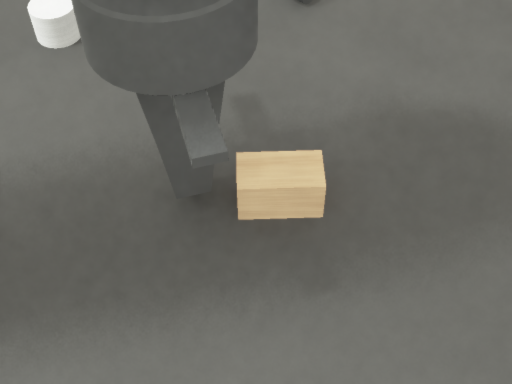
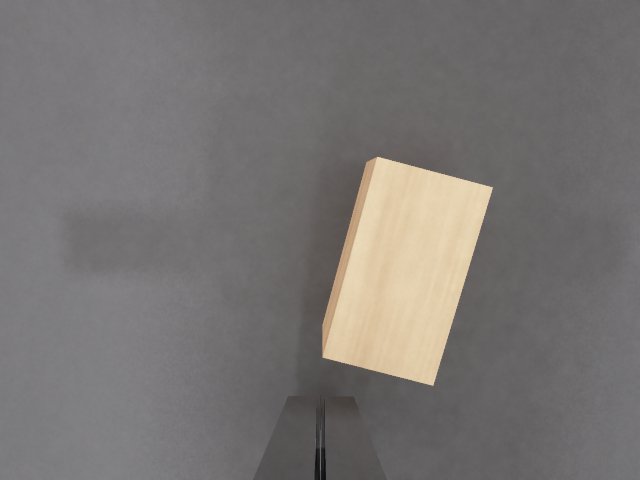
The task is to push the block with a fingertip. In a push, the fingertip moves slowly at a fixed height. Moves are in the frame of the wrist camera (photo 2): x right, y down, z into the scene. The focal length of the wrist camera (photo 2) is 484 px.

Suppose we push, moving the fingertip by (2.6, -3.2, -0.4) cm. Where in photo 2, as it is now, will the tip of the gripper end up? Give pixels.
(429, 298)

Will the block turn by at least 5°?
Yes.

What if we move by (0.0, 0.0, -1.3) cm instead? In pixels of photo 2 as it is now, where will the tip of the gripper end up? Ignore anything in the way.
(320, 450)

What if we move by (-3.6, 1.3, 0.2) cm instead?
(177, 477)
